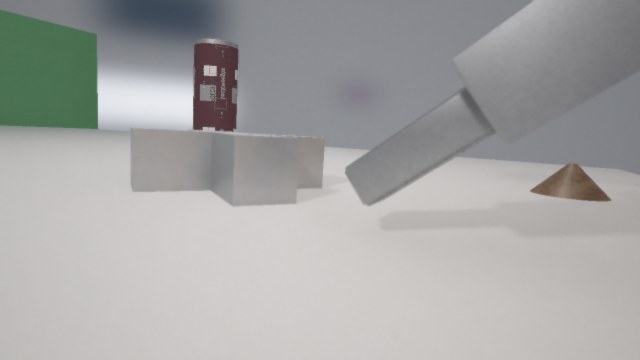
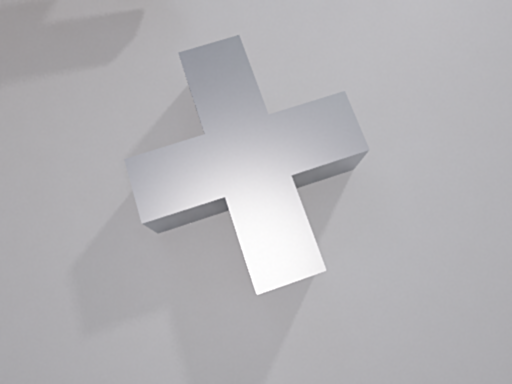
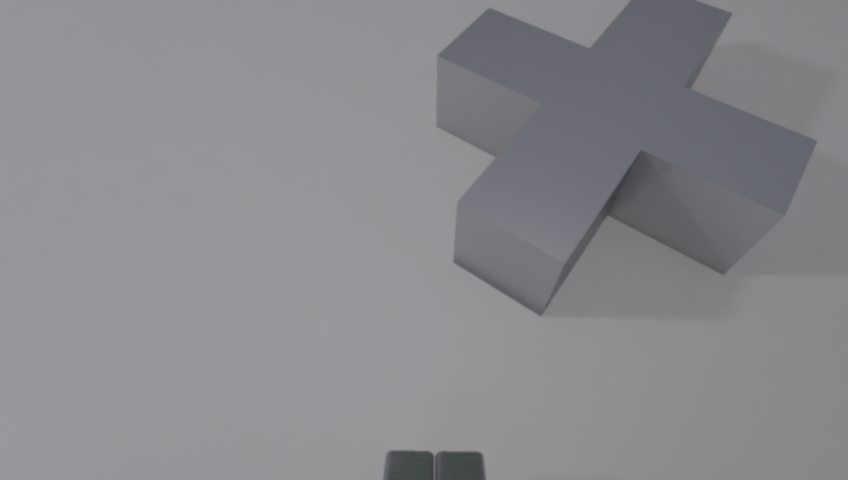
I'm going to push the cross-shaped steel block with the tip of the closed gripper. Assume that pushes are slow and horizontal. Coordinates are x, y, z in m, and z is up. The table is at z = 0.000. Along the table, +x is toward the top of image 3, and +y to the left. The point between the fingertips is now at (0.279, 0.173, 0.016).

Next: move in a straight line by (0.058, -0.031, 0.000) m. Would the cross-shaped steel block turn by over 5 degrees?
No.

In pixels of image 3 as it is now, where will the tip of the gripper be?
(546, 233)

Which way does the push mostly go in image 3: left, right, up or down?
up

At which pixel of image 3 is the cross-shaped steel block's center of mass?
(598, 132)

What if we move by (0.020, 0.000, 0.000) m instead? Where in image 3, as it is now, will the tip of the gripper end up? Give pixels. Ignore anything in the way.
(433, 376)

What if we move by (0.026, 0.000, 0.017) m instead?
(433, 320)

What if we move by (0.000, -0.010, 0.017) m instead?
(488, 458)
